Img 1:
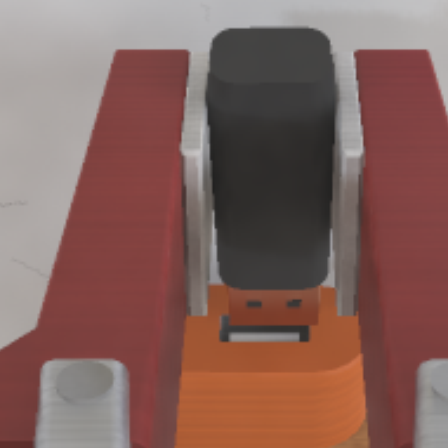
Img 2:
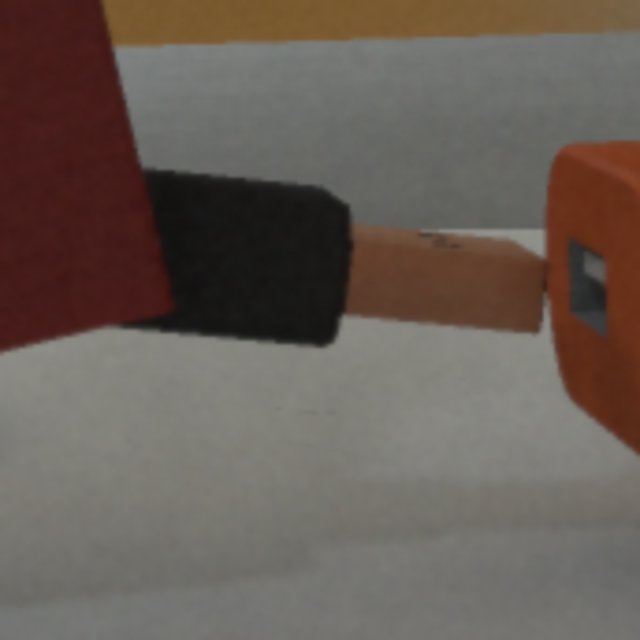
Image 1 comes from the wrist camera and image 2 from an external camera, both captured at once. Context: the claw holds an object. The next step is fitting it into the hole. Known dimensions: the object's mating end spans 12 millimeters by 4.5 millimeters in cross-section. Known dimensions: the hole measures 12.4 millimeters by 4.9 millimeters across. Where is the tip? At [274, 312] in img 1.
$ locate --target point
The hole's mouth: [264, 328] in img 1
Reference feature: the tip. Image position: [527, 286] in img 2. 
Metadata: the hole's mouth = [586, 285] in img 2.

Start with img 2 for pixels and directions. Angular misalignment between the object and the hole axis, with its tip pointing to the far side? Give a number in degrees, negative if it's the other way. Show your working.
If it were straight, the object would be seen about 81° from end-on
It's seen about 79° from end-on
Its tail end leans 81 - 79 = 2° to the near side, so its tip points to the far side
Answer: +2
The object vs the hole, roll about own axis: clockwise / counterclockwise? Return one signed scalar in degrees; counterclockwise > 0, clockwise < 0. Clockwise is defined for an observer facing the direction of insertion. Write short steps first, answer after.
Across its tip, its midline runs from [523, 322] to [532, 249]
Matched to the hole, that would run from [523, 322] to [532, 249]
So it's rolled about 0°
Answer: 0
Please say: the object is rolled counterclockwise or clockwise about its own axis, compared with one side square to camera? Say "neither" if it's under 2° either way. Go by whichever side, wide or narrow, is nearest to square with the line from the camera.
Clockwise
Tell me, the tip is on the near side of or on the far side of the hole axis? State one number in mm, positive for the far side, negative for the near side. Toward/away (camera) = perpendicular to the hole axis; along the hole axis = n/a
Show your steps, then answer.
Img 2: tip at [527, 286], hole at [586, 285]
Img 1: tip at [274, 312], hole at [264, 328]
Let g be the gap along the axis, d the offset away from img 2's camera, and s the offset downward in img 2
s ≈ -0.2 mm
In img 2 it looks 3.6 mm out along the axis: 0.98 g + 0.18 d = 3.6
In img 1 it looks 1.3 mm across the axis (right is positive): 0.99 d - 0.12 s = 1.3
Solving: g = 3.4 mm, d = 1.3 mm
Answer: +1.3
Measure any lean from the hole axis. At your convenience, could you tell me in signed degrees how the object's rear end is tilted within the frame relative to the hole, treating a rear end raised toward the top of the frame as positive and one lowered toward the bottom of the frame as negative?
+9°
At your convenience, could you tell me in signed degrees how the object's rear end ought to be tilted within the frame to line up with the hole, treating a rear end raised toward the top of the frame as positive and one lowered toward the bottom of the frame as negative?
-9°
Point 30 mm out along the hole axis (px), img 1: [265, 169]
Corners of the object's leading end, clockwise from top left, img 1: [230, 298], [317, 297], [318, 326], [229, 326]
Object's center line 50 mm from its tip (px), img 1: [270, 66]
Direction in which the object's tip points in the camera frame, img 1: [0.01, 0.63, 0.78]
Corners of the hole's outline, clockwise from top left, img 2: [566, 235], [604, 256], [607, 338], [569, 312]
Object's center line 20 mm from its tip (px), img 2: [197, 253]
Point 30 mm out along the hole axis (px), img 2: [84, 316]
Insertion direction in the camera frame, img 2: [0.97, -0.06, 0.23]
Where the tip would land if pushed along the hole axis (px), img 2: [582, 282]
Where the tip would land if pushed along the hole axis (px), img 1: [274, 328]
